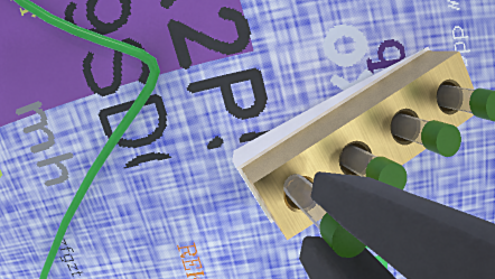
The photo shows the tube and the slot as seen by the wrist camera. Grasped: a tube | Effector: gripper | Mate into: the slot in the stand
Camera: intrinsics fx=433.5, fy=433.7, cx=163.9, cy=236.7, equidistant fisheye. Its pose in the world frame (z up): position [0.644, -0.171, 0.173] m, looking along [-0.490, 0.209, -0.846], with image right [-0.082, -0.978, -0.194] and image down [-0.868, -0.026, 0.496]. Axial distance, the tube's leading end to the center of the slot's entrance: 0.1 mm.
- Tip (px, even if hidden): (294, 185)
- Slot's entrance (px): (302, 194)
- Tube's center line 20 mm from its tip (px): (314, 204)
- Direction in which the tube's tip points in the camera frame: [-0.01, -0.38, 0.93]
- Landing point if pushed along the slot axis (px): (294, 185)
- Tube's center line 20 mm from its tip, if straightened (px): (314, 204)

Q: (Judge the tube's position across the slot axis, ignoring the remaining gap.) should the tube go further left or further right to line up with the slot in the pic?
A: further right

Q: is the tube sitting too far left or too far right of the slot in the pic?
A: too far left

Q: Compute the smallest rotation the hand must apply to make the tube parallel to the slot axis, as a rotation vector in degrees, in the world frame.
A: [0, 0, 0]

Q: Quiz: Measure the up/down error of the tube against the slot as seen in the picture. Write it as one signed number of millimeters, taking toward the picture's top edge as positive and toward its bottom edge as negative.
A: +3 mm

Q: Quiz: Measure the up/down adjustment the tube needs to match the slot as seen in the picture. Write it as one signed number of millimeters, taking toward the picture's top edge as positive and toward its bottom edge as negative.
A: -3 mm

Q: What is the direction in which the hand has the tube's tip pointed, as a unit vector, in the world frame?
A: [-0.13, 0.22, -0.97]

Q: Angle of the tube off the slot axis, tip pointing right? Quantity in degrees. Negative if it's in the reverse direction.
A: 0

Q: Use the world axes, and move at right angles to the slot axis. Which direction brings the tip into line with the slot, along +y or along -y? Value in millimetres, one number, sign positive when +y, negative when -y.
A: -3

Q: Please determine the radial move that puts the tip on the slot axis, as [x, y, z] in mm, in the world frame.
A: [-3.3, -2.7, -0.2]
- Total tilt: 0°
